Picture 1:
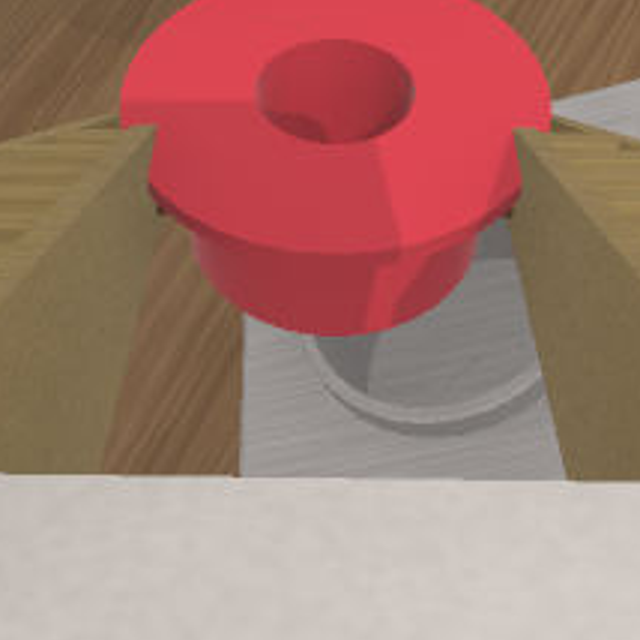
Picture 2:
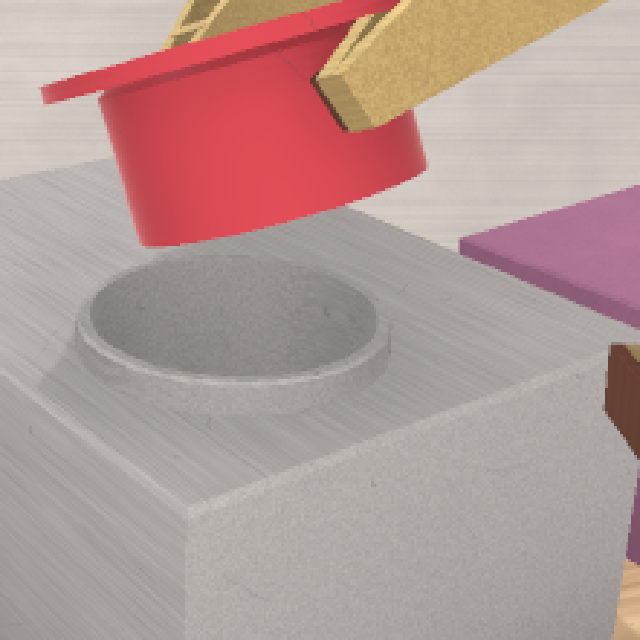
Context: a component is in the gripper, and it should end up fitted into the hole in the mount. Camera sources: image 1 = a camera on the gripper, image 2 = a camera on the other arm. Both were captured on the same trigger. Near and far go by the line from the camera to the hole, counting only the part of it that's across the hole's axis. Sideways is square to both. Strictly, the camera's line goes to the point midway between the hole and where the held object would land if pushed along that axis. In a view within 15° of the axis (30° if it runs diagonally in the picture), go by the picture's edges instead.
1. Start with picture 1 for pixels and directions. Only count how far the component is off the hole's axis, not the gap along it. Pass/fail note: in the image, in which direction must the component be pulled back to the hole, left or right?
Right
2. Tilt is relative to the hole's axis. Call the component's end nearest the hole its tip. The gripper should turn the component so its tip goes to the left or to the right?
So the tip goes to the right.
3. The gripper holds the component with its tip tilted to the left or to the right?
The tip is tilted to the left.
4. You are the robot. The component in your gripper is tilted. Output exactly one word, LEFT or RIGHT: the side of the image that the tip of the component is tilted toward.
LEFT
